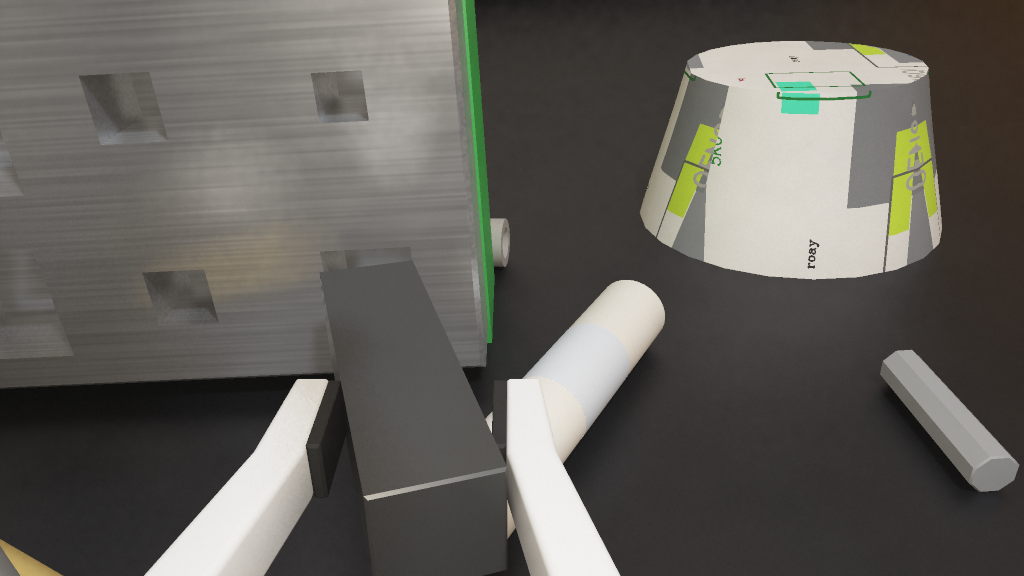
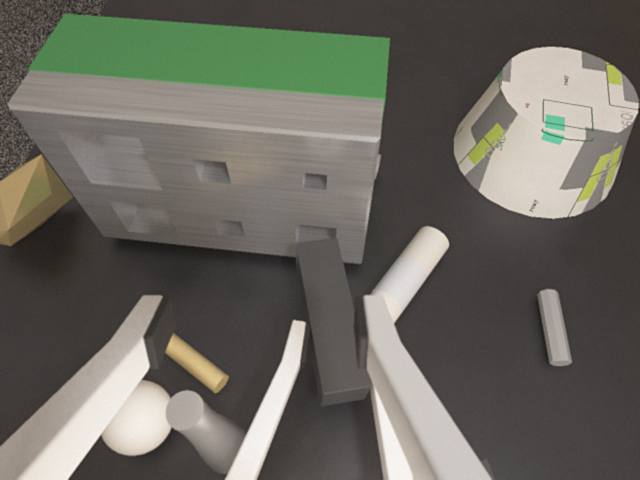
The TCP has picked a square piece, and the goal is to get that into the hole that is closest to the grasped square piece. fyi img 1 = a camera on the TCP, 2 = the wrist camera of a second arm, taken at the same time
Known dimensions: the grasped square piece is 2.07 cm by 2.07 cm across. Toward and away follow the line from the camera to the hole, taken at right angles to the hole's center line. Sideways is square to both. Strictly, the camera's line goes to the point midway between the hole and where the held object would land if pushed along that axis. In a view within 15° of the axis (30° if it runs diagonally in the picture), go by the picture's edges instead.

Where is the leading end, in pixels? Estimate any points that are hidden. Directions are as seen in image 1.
(370, 305)
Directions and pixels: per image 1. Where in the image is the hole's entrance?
(371, 289)
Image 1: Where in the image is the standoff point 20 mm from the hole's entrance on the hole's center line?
(356, 333)
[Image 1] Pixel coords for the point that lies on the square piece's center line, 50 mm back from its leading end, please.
(410, 437)
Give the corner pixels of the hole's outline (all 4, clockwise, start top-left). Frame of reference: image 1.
(319, 251), (410, 246), (420, 324), (334, 328)
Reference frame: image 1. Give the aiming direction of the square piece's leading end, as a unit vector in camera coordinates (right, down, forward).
[-0.29, -0.44, 0.85]
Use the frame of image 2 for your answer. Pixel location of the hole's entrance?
(315, 237)
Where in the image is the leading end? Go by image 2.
(315, 250)
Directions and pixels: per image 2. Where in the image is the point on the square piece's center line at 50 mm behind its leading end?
(334, 343)
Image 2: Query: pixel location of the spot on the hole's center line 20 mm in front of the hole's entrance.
(310, 270)
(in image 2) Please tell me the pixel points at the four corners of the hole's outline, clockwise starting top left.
(294, 223), (336, 228), (335, 249), (296, 245)
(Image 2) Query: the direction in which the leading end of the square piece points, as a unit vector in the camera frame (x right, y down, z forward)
[-0.17, -0.83, 0.52]
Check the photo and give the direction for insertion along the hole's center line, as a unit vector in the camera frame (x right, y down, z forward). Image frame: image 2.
[0.12, -0.84, 0.52]
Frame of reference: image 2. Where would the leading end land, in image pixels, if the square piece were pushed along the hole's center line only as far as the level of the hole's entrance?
(317, 237)
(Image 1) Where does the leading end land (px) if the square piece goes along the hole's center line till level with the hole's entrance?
(375, 288)
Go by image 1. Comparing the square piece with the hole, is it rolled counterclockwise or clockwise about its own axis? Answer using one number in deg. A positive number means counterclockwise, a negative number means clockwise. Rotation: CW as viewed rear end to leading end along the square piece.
-3
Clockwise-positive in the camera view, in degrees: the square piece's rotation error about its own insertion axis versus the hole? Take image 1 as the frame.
3°
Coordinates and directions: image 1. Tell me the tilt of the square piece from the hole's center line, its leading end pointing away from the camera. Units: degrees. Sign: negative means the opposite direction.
7
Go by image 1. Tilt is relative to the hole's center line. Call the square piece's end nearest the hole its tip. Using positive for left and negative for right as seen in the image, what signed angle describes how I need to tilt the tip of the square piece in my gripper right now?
-16°
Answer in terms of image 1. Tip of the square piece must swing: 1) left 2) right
2
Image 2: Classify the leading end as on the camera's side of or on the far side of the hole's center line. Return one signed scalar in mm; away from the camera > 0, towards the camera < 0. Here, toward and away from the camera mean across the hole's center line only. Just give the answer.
-0.2
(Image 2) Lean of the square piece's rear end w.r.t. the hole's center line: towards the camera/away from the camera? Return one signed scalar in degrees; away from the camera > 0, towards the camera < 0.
-2
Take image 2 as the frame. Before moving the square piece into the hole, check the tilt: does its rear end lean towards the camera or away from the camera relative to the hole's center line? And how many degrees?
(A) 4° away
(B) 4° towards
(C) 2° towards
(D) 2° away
C
